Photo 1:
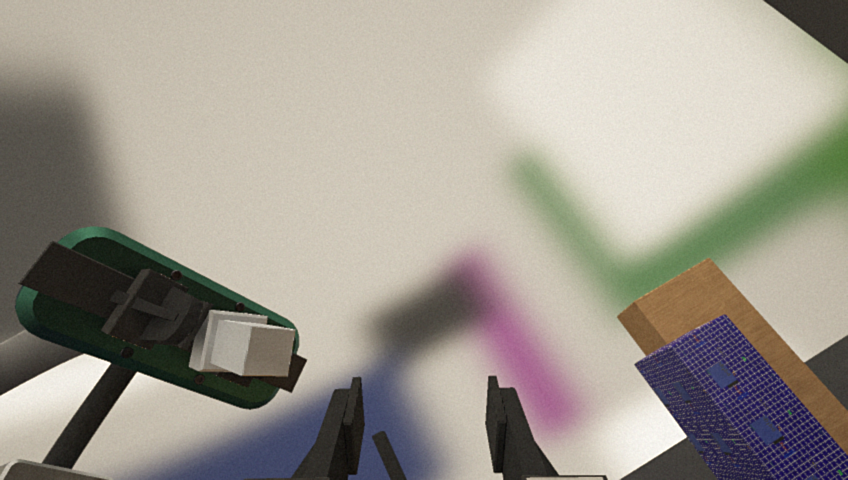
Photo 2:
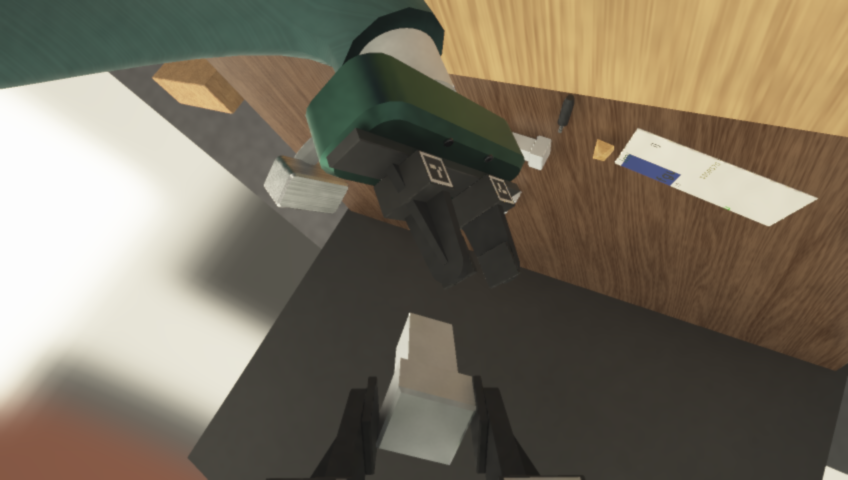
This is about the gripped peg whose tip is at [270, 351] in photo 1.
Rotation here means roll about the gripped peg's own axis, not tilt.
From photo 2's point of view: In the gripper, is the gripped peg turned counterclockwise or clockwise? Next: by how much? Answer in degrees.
clockwise, 19°
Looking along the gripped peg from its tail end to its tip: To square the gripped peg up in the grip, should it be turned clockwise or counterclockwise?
counterclockwise
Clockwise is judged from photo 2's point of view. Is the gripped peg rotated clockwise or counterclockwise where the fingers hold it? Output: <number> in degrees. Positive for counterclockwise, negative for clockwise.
-19
